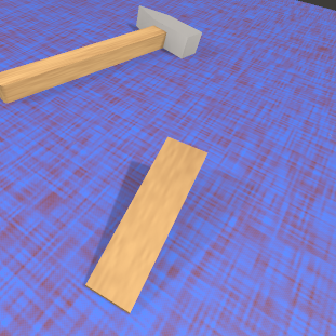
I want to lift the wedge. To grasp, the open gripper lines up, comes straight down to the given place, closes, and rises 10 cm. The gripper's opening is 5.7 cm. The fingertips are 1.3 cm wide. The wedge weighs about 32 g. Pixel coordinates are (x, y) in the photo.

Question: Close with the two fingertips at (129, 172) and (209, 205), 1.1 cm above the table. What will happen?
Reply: It's held firmly, and lifts cleanly.
